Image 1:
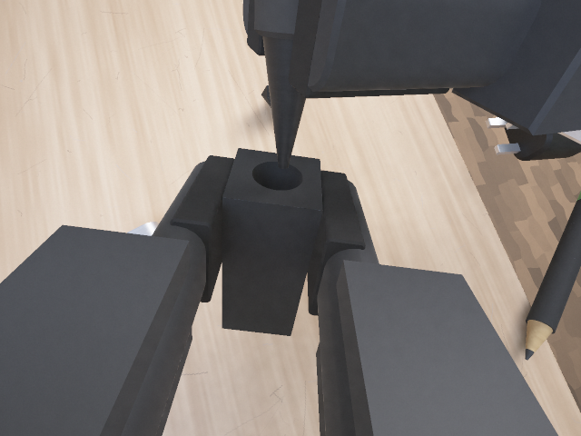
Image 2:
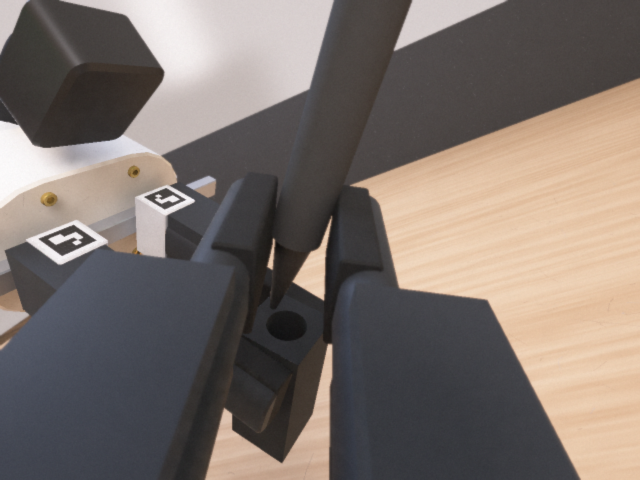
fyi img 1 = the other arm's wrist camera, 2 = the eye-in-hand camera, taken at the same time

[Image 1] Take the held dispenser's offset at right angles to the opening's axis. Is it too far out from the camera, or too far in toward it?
Too far in toward the camera, 5 mm.

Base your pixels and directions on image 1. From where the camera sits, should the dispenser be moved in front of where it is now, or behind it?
behind

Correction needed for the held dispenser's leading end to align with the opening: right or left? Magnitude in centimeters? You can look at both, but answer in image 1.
0.1 cm left

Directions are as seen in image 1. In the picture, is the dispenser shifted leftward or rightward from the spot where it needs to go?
It's shifted rightward.

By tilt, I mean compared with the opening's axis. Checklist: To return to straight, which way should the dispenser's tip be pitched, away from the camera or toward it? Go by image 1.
The tip should be pitched 8° away from the camera.

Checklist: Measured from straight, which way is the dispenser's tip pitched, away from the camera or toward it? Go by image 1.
The tip is pitched 8° toward the camera.

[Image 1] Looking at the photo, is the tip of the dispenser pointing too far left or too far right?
It's pointing too far right.

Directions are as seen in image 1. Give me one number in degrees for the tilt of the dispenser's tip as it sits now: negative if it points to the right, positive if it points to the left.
-4°
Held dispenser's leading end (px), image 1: (283, 167)
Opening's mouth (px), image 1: (277, 175)
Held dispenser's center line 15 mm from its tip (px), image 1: (287, 101)
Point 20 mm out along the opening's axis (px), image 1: (287, 99)
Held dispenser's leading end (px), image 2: (273, 306)
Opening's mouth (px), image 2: (286, 325)
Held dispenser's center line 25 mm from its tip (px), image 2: (293, 244)
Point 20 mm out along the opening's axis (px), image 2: (293, 276)
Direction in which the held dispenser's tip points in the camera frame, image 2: [-0.29, 0.80, 0.53]
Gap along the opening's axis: 0.6 cm
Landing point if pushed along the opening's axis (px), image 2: (271, 320)
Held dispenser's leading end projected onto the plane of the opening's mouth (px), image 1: (280, 187)
